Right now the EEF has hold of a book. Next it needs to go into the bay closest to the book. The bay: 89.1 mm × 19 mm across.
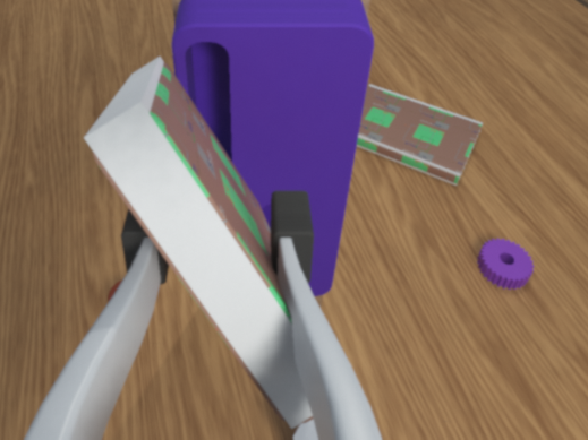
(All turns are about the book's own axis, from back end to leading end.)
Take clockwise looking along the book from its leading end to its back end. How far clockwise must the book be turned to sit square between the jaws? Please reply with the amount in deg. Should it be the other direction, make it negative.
-32

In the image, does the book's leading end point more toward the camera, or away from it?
away

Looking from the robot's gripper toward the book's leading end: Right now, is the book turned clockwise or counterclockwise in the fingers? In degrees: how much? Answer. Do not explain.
32 deg counterclockwise

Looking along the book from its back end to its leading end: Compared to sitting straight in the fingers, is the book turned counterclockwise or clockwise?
counterclockwise
